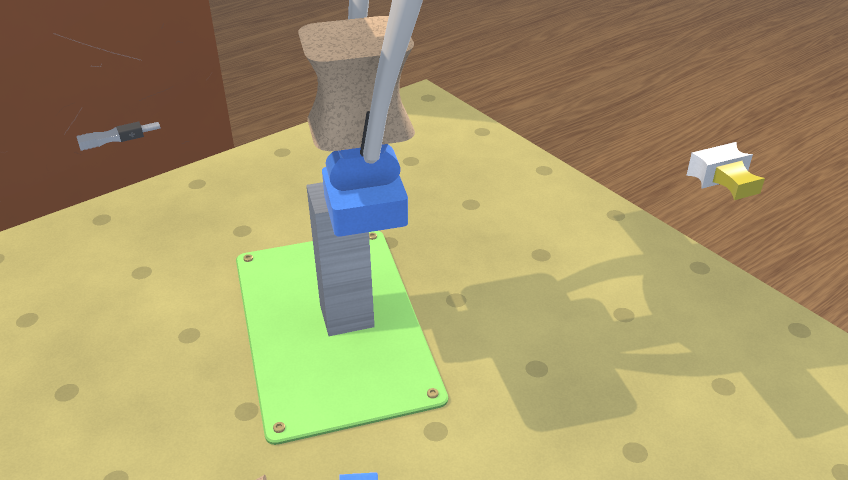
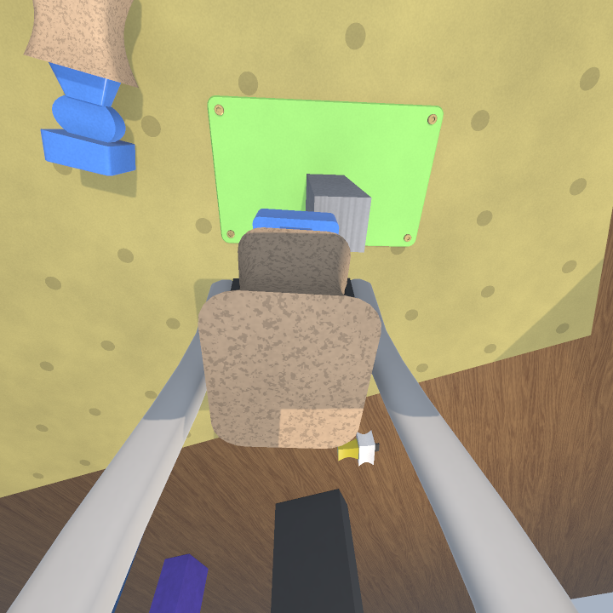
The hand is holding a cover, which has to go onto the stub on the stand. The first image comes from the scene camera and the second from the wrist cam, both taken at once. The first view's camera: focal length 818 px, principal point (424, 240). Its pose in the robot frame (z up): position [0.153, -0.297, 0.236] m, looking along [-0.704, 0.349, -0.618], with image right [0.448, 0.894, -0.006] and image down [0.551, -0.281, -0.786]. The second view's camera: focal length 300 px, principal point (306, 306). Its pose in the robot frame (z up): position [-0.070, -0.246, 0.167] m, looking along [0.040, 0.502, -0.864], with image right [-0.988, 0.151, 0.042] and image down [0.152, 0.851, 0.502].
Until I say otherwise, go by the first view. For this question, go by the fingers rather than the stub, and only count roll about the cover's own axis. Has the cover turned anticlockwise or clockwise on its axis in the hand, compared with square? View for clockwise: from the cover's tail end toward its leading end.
Clockwise
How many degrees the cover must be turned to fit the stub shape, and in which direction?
2° counterclockwise
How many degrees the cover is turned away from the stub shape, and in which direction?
2° clockwise
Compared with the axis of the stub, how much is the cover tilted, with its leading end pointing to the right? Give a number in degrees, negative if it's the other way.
0
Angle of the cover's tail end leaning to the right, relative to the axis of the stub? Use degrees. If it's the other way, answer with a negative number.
0
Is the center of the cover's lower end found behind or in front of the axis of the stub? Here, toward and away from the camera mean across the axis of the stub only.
In front
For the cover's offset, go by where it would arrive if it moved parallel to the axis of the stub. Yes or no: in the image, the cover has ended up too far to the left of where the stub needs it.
No
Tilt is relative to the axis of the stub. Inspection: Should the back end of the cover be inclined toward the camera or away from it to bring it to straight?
The back end should be inclined 2° away from the camera.
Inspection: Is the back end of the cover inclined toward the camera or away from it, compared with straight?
The back end is inclined 2° toward the camera.
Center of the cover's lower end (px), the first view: (365, 209)
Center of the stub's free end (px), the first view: (336, 194)
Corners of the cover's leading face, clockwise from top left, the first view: (323, 193), (393, 183), (409, 226), (335, 237)
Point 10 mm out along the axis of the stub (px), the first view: (334, 172)
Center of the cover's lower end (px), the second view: (295, 248)
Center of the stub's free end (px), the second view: (340, 225)
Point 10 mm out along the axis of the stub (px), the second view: (345, 234)
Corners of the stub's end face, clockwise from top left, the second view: (314, 196), (371, 197), (364, 252), (312, 251)
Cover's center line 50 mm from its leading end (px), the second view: (290, 329)
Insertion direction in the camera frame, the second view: [-0.04, -0.50, 0.86]
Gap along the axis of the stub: 2.7 mm
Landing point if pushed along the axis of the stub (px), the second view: (294, 245)
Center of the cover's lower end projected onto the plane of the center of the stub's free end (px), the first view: (365, 215)
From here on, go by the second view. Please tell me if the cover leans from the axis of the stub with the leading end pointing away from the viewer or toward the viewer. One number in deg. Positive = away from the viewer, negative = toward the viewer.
1
